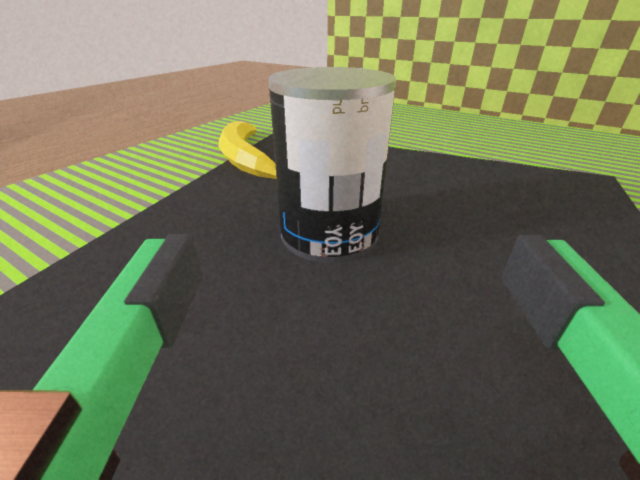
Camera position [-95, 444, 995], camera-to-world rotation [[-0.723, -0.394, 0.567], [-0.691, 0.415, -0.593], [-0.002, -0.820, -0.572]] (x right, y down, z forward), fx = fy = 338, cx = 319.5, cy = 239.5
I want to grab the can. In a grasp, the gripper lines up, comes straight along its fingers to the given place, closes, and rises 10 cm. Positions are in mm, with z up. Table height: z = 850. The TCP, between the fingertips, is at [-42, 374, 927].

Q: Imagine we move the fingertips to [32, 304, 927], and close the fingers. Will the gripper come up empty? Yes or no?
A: Yes

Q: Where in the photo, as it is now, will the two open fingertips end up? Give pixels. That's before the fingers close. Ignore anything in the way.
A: [241, 147] and [417, 147]

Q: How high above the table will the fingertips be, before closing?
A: 77 mm

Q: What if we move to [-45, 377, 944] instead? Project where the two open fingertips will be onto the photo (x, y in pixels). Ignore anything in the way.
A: [183, 220] and [534, 221]

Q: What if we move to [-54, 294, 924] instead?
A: [373, 194] and [598, 195]

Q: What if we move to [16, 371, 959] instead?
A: [106, 120] and [375, 120]

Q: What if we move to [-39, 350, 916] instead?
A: [255, 249] and [513, 250]
